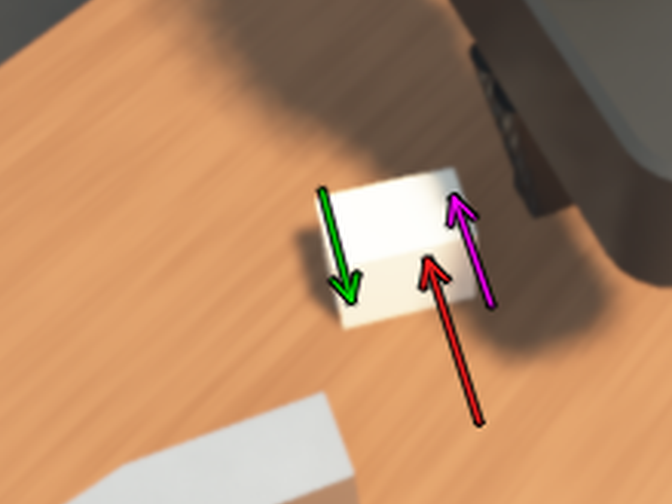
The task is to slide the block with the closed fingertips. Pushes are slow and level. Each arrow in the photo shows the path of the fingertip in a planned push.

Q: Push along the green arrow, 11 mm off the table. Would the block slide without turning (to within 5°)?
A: No.
